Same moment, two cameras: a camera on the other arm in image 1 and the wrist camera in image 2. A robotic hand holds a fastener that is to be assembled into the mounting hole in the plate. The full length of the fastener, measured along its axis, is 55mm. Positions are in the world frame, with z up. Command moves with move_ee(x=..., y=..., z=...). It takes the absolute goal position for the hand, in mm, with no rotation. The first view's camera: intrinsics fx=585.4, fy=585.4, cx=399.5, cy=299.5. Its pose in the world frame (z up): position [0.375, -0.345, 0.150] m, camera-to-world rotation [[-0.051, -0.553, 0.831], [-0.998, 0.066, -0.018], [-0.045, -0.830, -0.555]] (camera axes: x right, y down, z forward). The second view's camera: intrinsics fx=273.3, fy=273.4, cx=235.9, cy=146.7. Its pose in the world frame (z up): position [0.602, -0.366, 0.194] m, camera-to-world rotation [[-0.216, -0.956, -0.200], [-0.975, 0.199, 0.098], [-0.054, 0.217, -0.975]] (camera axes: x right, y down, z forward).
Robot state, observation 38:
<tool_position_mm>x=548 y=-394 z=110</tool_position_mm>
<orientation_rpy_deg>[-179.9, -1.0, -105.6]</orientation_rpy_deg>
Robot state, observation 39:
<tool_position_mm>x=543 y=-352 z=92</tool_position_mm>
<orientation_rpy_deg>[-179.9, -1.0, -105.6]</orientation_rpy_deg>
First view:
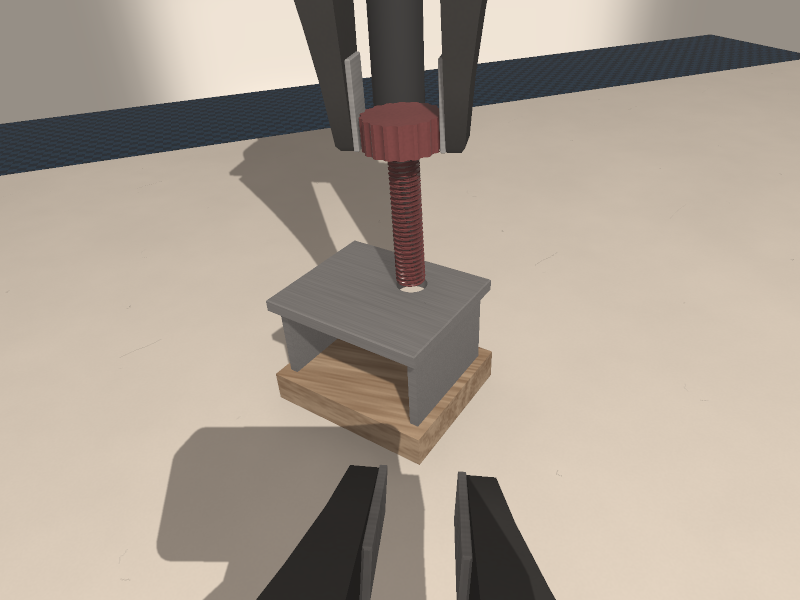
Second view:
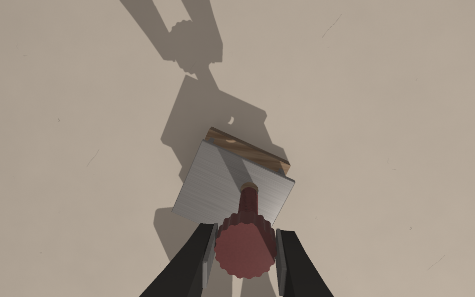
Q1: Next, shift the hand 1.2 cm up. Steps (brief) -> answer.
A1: Now at x=543 y=-352 z=92
Move by x=0 y=0 z=12
x: 543 + 0 = 543
y: -352 + 0 = -352
z: 92 + 12 = 104
=> move_ee(x=543, y=-352, z=104)

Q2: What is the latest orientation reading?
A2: [-179.9, -1.0, -105.6]

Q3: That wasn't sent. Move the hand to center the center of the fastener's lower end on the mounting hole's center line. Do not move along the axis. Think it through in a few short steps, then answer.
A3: Now at x=543 y=-352 z=92
Move by x=1 y=0 z=0
x: 543 + 1 = 544
y: -352 + 0 = -352
z: 92 + 0 = 92
=> move_ee(x=544, y=-352, z=92)
